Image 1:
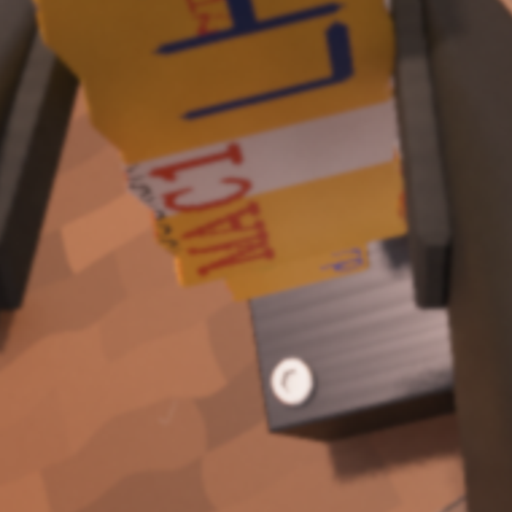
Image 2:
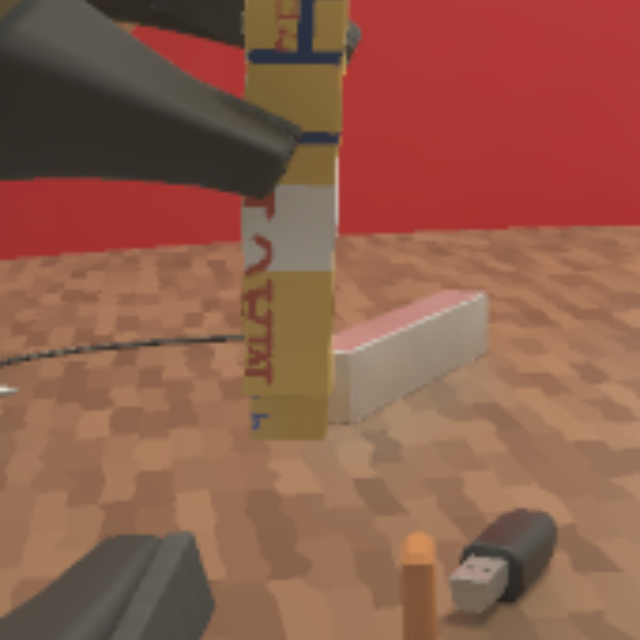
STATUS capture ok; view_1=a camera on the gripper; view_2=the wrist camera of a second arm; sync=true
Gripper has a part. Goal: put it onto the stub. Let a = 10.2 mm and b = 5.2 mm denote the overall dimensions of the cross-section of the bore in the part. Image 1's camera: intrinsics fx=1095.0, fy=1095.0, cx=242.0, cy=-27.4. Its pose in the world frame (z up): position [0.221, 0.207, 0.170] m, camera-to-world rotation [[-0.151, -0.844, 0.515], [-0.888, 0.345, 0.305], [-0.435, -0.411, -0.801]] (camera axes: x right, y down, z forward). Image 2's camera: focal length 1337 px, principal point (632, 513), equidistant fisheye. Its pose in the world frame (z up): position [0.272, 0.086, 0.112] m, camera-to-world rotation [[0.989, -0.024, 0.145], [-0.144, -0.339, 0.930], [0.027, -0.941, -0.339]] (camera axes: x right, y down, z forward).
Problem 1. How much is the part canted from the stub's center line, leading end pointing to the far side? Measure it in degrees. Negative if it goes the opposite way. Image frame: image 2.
+19
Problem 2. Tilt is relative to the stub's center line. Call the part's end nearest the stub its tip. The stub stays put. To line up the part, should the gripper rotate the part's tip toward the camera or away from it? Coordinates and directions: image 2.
Rotate the tip 19° toward the camera.
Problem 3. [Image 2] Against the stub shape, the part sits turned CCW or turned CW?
CCW
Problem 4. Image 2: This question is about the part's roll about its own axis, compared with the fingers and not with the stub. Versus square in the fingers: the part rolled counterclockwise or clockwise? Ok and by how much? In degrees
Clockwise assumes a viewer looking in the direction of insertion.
counterclockwise, 13 degrees
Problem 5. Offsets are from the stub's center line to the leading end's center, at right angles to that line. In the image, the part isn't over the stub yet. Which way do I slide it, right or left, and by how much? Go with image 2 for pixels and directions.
Right, 15 mm
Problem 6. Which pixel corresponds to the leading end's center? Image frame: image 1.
(292, 243)
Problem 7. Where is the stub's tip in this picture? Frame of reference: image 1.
(329, 152)
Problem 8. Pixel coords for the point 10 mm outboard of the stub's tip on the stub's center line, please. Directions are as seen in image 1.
(296, 127)
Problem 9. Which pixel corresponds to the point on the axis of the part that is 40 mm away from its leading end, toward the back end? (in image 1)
(235, 42)
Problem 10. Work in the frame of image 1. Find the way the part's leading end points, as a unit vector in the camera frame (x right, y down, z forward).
[0.14, 0.56, 0.82]
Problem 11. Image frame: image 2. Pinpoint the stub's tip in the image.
(417, 543)
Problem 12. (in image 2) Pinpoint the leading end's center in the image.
(289, 409)
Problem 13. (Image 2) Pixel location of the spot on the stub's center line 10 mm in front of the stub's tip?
(415, 468)
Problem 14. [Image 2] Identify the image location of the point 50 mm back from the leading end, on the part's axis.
(298, 17)
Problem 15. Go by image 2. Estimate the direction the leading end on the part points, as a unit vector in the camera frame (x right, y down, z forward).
[-0.14, 0.78, 0.61]
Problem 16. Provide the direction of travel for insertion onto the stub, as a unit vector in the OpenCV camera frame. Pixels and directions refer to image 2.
[-0.03, 0.94, 0.34]
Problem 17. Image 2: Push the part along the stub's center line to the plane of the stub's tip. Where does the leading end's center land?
(297, 546)
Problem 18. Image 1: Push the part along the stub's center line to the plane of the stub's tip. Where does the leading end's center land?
(355, 277)
